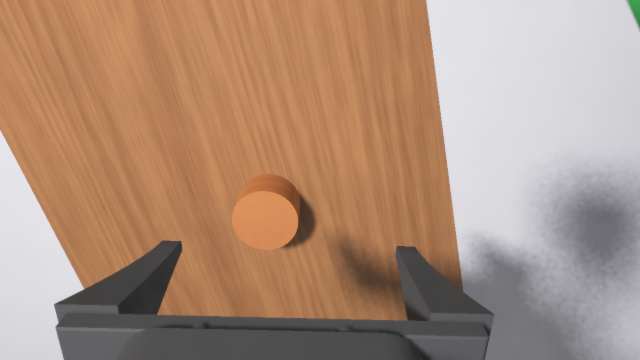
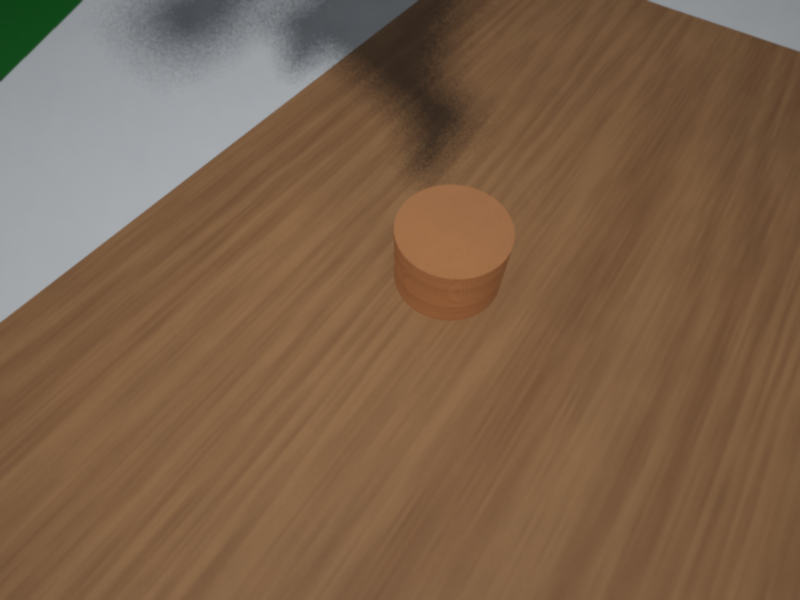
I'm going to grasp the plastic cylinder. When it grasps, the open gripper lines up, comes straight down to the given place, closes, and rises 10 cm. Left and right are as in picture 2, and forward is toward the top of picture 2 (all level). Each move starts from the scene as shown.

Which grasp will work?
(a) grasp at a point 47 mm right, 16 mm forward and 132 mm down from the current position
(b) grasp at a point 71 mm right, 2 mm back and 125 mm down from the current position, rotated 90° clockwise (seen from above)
(a)

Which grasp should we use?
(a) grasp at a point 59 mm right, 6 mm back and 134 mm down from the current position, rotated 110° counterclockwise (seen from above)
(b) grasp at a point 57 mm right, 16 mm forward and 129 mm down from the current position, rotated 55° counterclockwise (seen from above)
(b)

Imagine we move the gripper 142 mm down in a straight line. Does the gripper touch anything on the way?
No.

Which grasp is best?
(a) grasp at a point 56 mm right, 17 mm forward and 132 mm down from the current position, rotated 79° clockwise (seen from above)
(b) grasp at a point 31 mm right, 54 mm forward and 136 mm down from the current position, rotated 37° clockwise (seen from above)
(a)

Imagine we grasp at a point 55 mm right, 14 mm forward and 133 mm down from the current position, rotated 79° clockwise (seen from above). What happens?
It's held firmly, and lifts cleanly.

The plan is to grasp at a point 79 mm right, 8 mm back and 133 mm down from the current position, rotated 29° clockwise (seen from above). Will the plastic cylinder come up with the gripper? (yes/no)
no

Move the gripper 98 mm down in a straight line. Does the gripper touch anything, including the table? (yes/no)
no

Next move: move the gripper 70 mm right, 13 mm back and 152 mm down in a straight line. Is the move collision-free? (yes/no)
no

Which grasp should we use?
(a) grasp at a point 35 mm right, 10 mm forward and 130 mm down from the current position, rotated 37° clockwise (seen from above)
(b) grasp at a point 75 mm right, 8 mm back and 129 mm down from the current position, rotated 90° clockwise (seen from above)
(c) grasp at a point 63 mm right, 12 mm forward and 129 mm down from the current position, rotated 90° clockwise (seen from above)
(c)

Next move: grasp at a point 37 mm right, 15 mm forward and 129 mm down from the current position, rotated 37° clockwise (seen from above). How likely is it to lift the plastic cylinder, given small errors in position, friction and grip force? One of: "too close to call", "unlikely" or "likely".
unlikely

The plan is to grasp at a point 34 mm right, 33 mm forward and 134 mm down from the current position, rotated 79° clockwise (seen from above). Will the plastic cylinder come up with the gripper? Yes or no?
No

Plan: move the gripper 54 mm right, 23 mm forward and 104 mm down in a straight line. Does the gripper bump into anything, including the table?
No.
